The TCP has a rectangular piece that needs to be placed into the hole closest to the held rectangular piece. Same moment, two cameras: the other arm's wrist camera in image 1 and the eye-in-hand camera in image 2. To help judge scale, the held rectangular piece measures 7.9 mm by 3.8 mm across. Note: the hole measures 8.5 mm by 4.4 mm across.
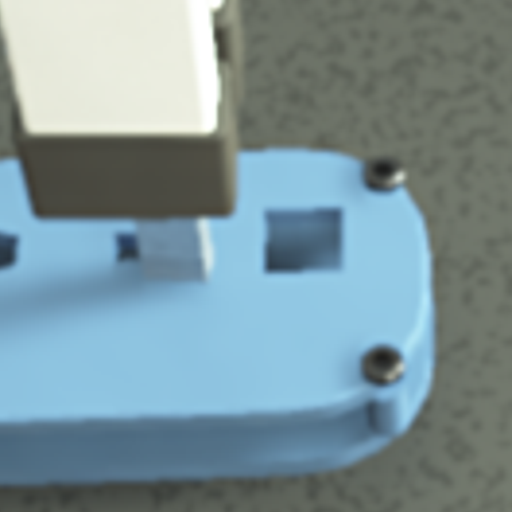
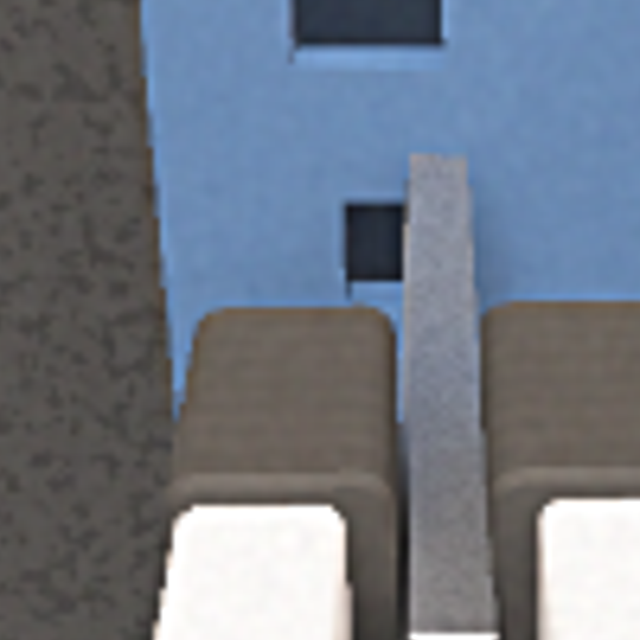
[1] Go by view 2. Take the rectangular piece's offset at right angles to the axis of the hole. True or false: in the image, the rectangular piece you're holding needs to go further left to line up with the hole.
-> True

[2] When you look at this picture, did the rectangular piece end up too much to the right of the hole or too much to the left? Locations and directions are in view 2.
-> right

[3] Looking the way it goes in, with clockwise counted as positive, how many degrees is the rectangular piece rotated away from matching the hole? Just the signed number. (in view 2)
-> +5

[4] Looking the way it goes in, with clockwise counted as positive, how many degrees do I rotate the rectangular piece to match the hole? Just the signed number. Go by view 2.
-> -5

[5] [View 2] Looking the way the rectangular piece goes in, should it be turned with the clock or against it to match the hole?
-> Against it

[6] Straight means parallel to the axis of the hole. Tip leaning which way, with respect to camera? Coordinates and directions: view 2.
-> Away from the camera.

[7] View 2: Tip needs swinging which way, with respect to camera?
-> Toward the camera.

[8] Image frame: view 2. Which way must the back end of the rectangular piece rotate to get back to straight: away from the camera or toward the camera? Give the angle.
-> Away from the camera, 3°

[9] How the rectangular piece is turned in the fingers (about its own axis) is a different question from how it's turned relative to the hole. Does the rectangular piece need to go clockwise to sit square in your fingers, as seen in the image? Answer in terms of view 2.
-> No

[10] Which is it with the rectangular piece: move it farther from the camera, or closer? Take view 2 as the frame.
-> Move it farther from the camera, 4.8 mm.

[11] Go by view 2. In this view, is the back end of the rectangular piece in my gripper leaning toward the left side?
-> No
